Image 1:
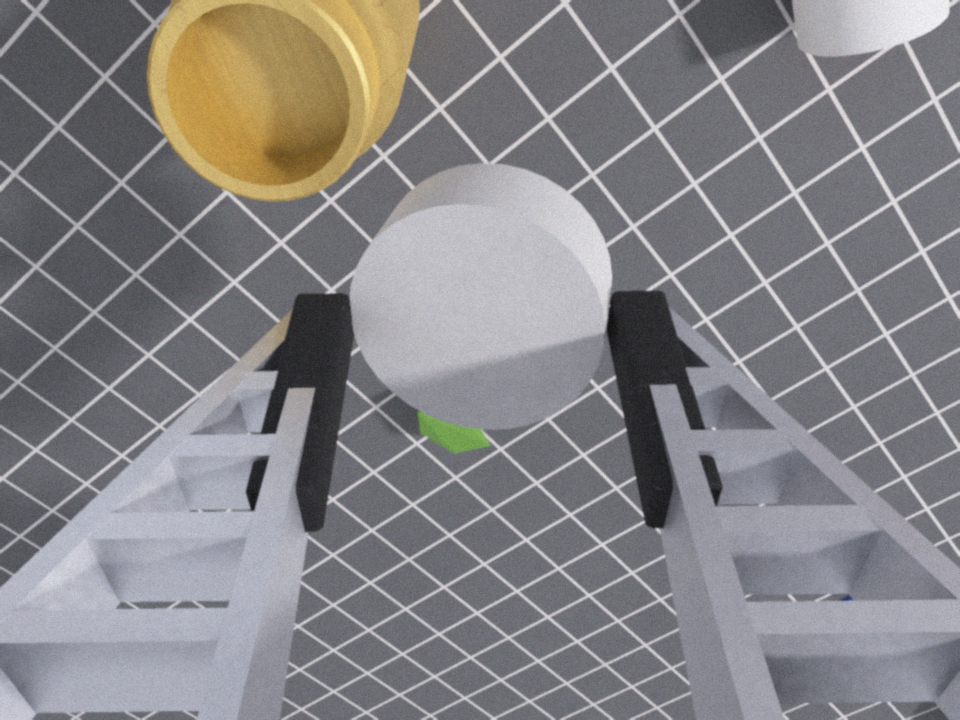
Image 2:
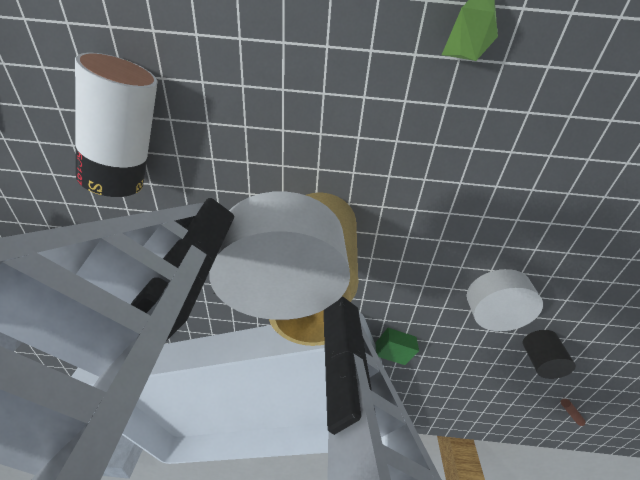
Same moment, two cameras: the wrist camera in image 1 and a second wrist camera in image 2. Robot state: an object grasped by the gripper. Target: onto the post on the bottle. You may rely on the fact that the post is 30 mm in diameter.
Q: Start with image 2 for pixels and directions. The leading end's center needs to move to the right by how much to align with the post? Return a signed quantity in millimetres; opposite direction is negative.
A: 12.9

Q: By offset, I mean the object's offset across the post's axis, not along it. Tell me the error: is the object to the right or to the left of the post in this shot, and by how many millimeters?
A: To the left, 12.9 millimeters

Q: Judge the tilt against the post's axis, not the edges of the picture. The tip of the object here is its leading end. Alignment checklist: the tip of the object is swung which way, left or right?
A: left

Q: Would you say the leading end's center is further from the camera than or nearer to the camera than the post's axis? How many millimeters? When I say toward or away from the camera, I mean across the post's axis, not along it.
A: 38.1 mm nearer

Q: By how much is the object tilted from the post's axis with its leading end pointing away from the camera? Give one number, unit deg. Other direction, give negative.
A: -7

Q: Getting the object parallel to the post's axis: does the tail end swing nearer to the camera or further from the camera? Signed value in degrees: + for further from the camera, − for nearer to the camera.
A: -7
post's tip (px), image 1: [258, 100]
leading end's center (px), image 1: [493, 275]
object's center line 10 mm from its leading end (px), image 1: [480, 309]
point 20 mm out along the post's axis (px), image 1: [221, 151]
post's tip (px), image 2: [308, 321]
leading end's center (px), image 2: [282, 240]
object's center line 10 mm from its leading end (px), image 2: [281, 267]
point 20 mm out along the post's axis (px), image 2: [302, 371]
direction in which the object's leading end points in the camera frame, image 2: [-0.07, -0.70, 0.71]
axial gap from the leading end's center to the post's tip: 4.9 mm
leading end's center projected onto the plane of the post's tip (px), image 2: [284, 230]
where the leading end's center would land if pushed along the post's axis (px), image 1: [492, 260]

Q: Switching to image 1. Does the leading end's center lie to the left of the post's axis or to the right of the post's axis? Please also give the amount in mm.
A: 37.5 mm right
